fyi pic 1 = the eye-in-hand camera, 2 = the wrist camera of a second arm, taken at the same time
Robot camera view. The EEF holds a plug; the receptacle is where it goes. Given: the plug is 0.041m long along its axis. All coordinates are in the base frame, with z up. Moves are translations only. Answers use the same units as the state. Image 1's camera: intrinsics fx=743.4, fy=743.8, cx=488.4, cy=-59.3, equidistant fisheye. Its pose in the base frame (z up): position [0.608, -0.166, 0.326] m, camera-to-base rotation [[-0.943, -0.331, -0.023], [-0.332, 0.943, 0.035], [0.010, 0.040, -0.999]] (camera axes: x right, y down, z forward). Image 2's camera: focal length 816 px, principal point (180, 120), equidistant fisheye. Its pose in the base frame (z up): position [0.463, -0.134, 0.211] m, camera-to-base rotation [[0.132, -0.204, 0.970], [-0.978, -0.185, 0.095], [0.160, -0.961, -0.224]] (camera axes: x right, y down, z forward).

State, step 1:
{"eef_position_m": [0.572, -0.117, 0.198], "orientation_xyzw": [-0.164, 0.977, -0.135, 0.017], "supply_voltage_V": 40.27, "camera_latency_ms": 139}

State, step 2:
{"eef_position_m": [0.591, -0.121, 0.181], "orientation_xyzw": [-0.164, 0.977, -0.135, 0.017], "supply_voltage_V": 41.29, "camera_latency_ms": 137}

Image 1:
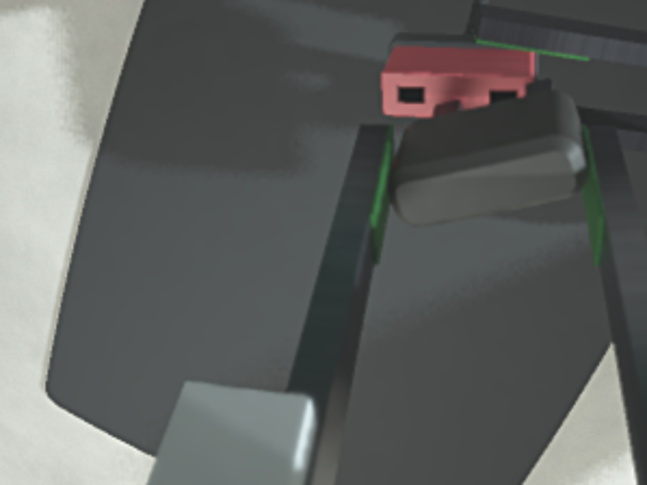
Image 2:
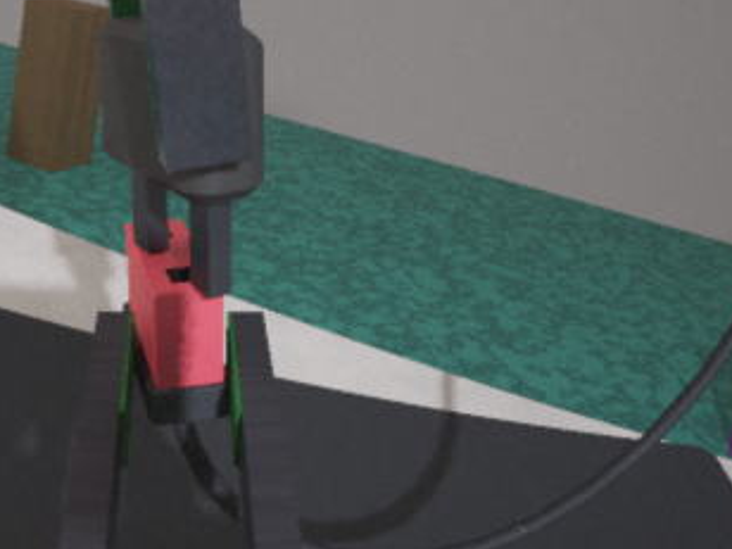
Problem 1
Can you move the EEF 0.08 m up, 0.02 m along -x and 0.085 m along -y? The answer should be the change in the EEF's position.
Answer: [-0.020, -0.085, 0.080]
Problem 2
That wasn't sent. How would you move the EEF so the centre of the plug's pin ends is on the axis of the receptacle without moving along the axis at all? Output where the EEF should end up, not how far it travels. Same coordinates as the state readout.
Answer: [0.599, -0.118, 0.180]
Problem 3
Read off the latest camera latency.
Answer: 137 ms
